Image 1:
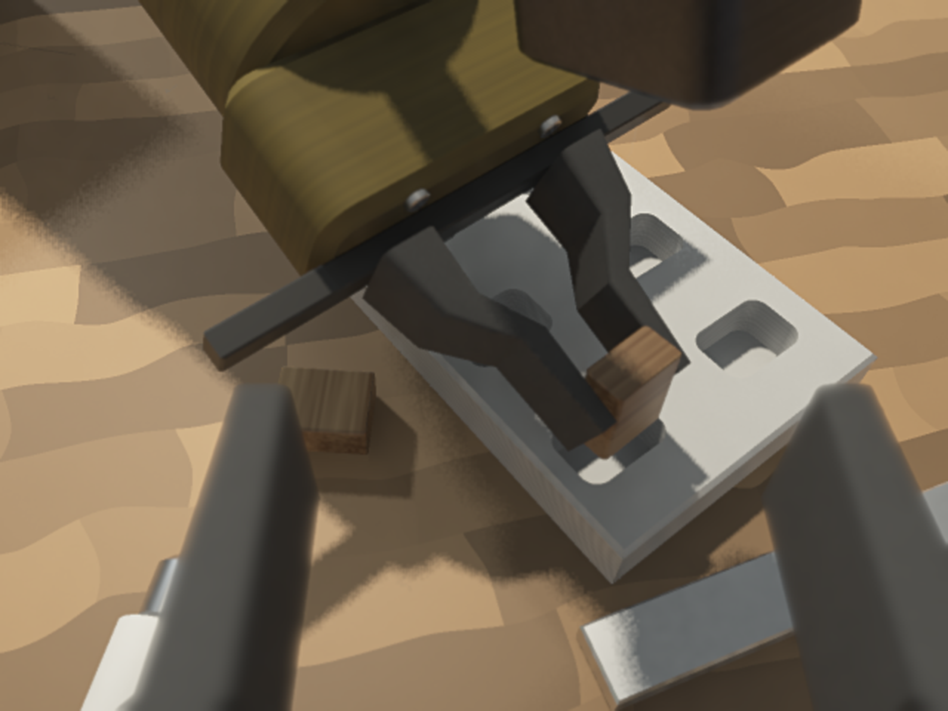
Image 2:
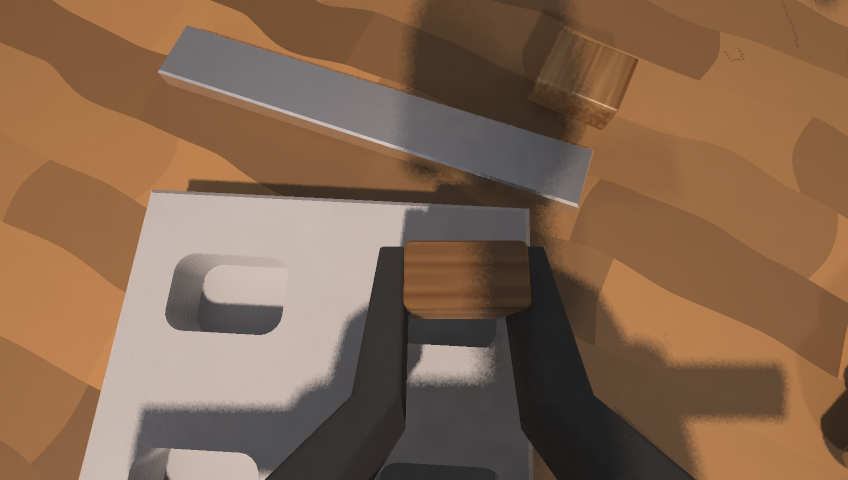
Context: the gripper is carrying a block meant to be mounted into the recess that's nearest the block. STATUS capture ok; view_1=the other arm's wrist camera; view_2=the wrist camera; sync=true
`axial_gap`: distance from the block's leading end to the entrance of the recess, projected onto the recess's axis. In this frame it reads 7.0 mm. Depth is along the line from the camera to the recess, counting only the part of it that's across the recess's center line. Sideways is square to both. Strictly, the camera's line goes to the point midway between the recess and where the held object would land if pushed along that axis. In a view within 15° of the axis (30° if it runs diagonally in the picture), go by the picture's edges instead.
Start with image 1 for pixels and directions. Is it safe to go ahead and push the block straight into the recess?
No. Twist the block 3 deg clockwise, as seen from its tail end. Then guide it straight in.
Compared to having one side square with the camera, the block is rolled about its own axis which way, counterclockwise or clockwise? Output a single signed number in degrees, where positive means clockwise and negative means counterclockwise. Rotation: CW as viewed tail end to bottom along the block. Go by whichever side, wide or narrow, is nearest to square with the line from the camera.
+29
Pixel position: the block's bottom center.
(616, 424)
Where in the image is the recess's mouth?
(609, 435)
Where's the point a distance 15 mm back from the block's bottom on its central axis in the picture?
(628, 381)
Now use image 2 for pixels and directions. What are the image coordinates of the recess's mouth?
(447, 304)
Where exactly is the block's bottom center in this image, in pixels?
(455, 293)
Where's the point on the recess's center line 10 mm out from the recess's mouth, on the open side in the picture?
(450, 298)
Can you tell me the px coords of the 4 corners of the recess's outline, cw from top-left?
(391, 263), (506, 269), (506, 348), (385, 342)
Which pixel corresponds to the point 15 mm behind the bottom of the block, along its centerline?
(462, 280)
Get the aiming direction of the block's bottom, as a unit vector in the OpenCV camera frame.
[0.00, 0.25, 0.97]
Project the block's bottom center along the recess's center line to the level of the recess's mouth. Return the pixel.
(452, 298)
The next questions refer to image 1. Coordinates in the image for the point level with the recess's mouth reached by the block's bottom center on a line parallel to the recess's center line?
(610, 442)
